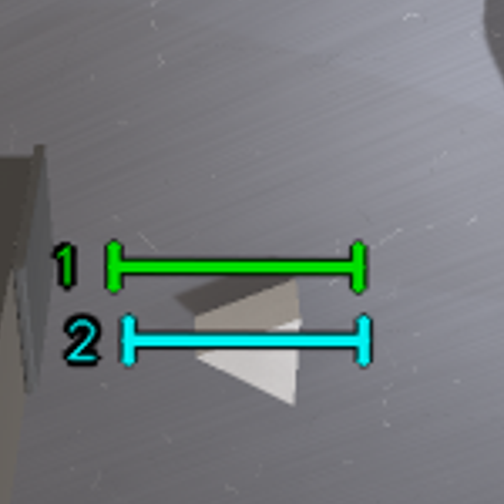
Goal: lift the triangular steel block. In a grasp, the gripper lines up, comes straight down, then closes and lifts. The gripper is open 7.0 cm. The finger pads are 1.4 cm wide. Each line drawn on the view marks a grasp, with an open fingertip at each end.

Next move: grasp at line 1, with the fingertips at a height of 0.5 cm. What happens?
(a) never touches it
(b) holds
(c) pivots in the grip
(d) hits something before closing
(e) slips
a
